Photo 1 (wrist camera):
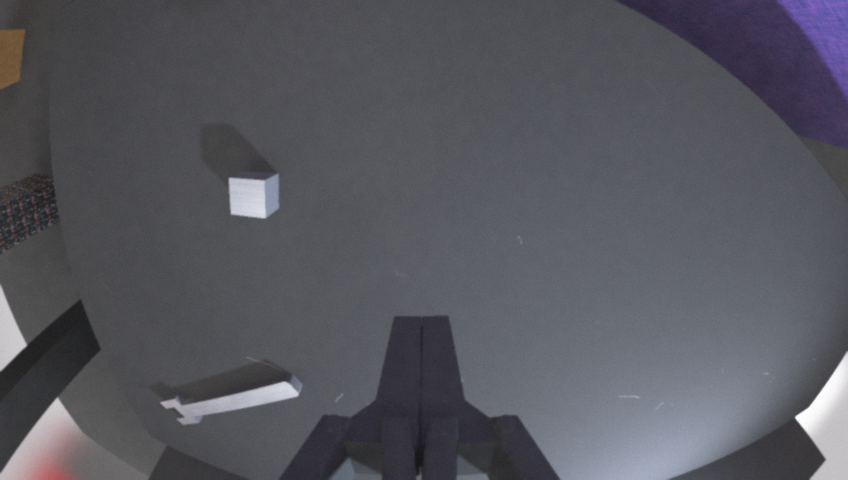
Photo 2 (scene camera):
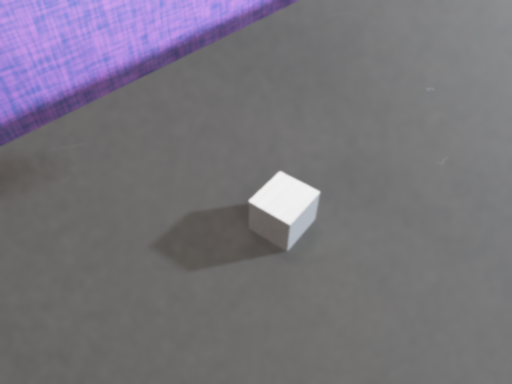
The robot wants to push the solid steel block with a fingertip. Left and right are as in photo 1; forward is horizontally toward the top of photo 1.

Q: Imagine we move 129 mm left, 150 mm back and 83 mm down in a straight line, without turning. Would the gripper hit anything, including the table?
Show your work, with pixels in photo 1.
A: Path of the gripper's tip: (421, 335) to (279, 396)
Height above the table: 83 mm to 0 mm
After 188 mm, a finger hits the wrench at (279, 399).
Answer: Yes.
